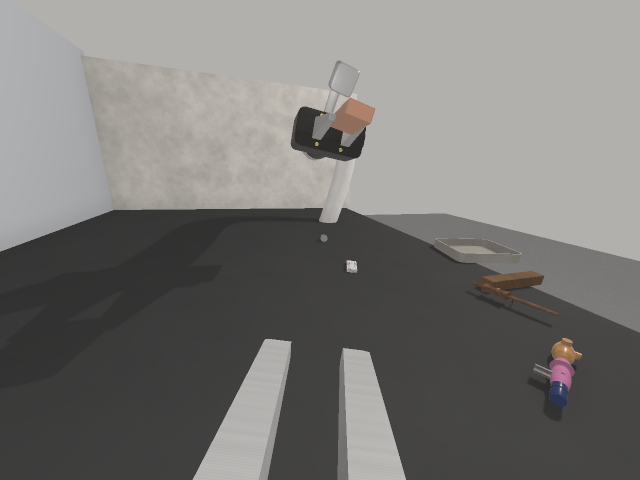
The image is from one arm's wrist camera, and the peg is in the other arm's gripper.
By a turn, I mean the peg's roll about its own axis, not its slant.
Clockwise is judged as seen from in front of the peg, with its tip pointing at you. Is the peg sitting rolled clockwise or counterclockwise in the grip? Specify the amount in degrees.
6° clockwise
